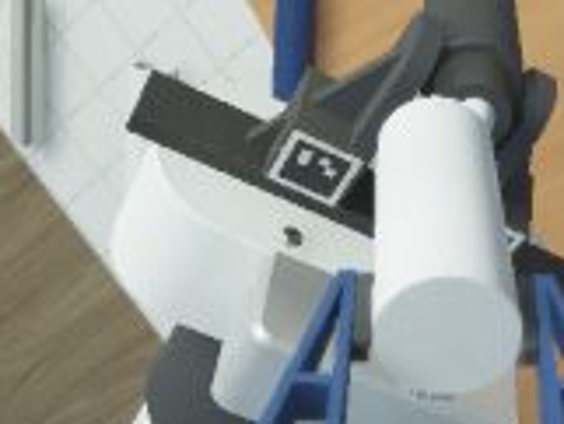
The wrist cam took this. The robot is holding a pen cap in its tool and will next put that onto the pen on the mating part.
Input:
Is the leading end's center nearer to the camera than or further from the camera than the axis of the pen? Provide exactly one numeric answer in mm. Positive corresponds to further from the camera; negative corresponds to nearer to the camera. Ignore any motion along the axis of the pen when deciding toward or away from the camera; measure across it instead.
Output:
-0.4
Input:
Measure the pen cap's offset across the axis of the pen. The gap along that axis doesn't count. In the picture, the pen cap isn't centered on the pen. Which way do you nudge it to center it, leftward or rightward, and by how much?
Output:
Rightward, 7.1 mm
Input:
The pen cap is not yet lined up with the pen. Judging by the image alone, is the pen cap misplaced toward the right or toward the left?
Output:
Toward the left
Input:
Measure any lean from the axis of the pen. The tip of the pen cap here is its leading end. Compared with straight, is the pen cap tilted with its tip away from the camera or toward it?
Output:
It's tilted with its tip away from the camera.
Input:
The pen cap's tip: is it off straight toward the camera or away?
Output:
Away, by 4°.
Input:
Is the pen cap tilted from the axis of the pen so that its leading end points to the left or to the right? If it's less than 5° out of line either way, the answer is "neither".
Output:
neither
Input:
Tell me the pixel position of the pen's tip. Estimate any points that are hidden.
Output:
(475, 138)
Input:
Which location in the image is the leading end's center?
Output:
(434, 148)
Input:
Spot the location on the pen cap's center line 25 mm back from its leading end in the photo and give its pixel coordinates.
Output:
(439, 223)
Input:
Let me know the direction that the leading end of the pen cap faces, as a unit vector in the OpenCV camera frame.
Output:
[-0.03, -0.57, 0.82]
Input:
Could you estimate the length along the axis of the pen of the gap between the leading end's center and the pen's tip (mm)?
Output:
3.9
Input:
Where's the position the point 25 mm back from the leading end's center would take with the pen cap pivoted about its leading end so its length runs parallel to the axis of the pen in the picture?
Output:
(433, 232)
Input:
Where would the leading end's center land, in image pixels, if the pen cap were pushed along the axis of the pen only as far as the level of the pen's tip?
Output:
(435, 137)
